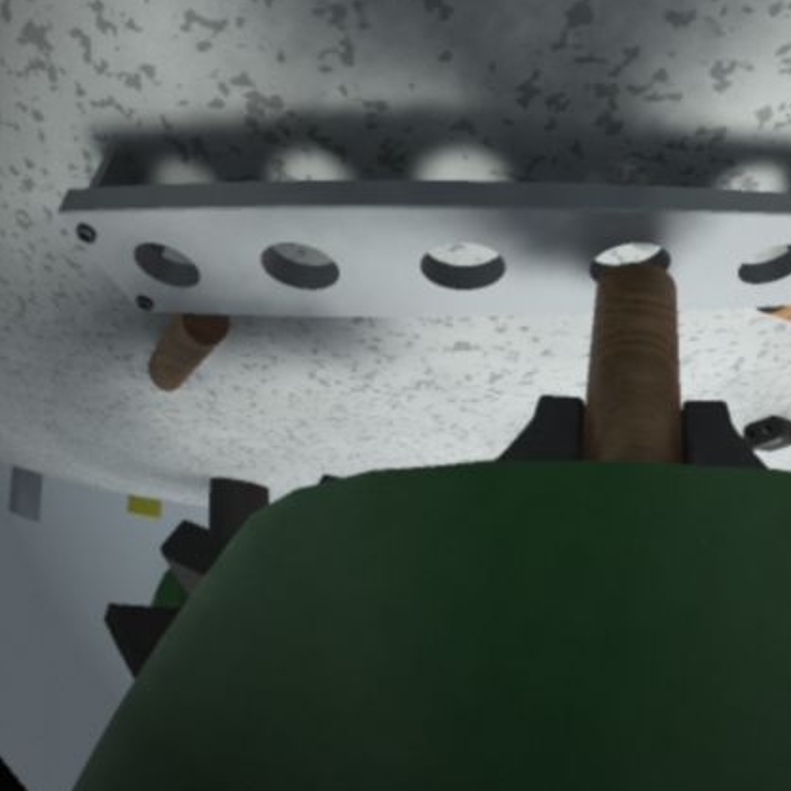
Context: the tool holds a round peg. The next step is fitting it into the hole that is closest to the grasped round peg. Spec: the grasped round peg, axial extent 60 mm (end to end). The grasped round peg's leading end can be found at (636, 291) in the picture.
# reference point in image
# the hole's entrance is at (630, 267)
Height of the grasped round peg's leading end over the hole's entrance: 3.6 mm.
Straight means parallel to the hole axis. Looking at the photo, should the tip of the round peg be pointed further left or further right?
It should be pointed further left.

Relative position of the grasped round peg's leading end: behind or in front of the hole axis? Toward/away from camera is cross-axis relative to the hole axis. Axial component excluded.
behind

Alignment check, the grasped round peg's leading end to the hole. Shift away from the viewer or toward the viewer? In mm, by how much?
toward, 3.2 mm

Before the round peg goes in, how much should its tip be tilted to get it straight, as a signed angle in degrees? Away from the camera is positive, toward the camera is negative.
-15°

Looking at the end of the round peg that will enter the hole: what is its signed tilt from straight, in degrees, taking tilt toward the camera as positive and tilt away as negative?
-15°
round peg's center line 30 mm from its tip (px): (632, 429)
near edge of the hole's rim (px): (626, 244)
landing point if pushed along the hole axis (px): (633, 275)
